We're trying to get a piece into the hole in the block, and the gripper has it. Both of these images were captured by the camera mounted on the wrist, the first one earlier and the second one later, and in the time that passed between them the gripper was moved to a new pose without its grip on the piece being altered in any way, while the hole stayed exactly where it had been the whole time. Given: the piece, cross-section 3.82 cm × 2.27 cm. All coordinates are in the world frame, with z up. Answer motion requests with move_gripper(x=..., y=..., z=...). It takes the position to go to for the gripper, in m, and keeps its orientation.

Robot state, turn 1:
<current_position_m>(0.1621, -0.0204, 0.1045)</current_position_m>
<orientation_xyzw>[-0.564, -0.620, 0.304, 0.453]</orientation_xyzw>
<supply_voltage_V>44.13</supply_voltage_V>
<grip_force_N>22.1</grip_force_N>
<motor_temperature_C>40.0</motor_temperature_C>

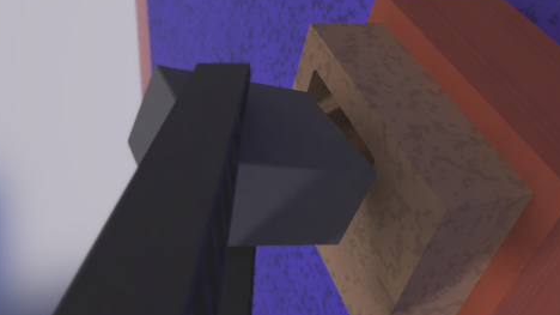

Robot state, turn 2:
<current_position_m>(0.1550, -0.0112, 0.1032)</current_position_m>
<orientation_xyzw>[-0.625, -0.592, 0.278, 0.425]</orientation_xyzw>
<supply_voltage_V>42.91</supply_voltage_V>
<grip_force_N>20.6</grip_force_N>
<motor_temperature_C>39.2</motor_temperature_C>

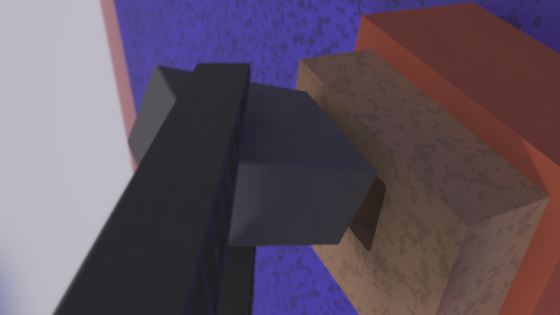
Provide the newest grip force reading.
20.6 N
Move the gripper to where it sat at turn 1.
move_gripper(x=0.1621, y=-0.0204, z=0.1045)
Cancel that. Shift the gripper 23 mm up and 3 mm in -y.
move_gripper(x=0.1550, y=-0.0142, z=0.1262)
